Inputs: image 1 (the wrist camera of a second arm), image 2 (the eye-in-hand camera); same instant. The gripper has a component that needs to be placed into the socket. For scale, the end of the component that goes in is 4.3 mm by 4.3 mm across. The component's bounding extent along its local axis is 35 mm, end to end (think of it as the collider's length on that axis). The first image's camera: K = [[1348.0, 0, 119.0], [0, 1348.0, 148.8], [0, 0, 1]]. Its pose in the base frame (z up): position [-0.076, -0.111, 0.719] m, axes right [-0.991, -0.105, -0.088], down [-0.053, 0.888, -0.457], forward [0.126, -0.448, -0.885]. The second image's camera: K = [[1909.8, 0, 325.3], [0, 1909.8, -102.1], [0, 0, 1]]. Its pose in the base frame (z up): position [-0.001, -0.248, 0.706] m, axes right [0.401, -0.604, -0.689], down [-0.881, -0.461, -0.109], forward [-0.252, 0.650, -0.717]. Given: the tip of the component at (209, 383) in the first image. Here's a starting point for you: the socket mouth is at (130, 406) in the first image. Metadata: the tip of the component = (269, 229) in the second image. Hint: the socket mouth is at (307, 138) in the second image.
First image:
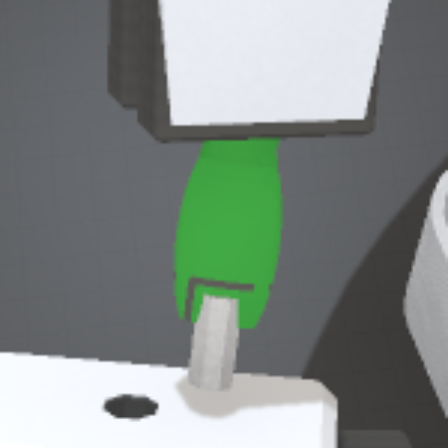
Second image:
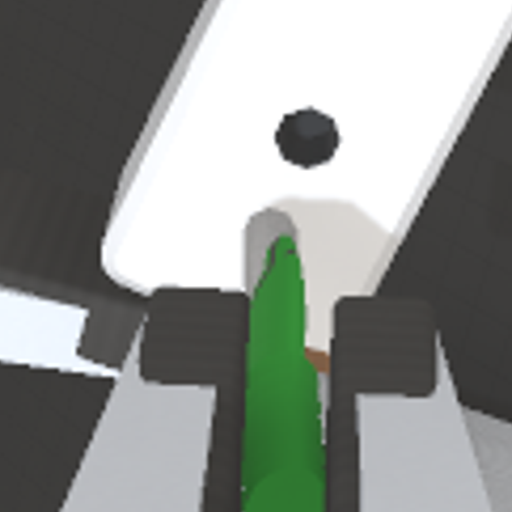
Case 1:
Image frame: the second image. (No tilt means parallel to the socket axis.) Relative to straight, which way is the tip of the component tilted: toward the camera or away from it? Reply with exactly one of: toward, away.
toward
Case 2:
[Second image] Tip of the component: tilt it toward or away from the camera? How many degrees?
Away, 6.3°
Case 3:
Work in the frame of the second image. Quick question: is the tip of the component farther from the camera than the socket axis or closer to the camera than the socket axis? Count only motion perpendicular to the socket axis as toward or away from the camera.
Farther
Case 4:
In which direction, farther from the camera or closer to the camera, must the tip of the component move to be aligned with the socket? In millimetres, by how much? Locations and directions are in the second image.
Closer, 7.3 mm
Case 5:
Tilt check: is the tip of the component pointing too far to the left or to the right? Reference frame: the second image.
left
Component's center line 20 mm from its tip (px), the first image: (234, 186)
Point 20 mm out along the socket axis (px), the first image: (135, 216)
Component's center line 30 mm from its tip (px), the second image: (282, 457)
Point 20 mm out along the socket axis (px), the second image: (302, 241)
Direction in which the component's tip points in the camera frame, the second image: [-0.06, -0.38, 0.92]
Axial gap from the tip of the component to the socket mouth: 3.2 mm
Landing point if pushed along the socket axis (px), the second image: (271, 213)
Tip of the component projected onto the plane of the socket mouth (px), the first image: (208, 413)
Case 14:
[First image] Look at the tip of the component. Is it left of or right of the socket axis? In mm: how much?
Right, 7.8 mm
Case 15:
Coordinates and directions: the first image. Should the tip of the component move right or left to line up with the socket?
Left
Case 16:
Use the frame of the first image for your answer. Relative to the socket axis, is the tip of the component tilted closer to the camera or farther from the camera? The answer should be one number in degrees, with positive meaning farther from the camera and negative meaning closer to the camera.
-5.6
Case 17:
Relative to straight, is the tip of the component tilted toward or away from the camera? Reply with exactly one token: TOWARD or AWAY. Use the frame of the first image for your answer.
TOWARD
